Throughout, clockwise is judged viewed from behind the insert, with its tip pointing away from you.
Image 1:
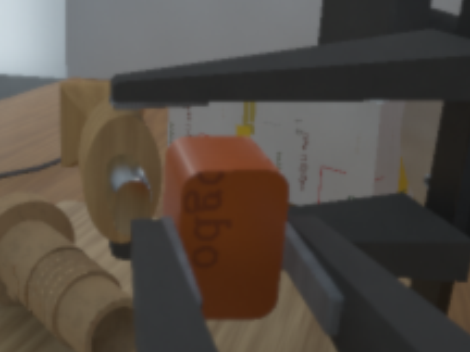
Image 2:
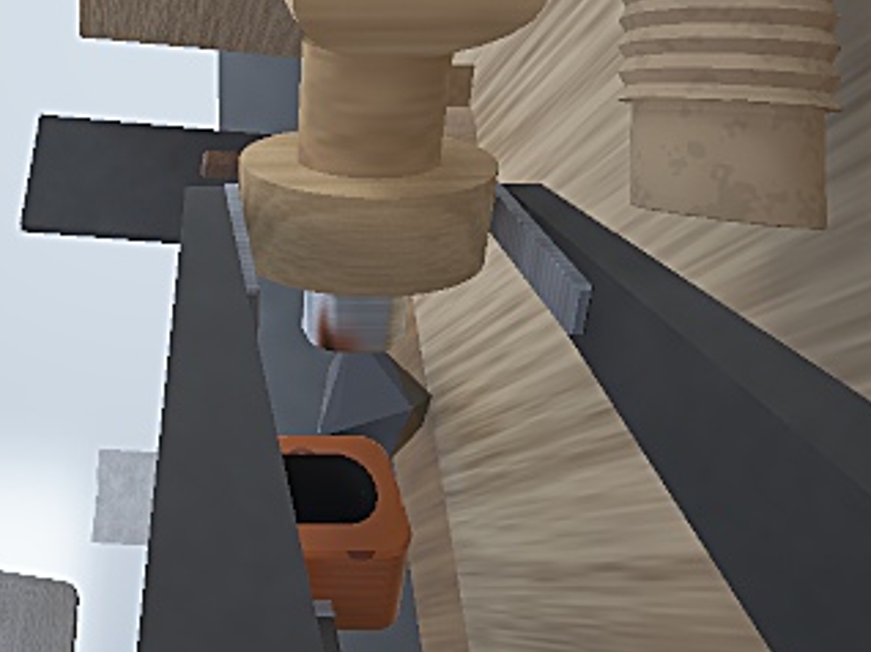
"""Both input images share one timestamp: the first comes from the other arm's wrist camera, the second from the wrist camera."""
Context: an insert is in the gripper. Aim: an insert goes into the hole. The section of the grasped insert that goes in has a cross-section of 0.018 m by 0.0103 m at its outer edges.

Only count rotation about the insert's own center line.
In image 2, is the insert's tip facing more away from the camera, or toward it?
away
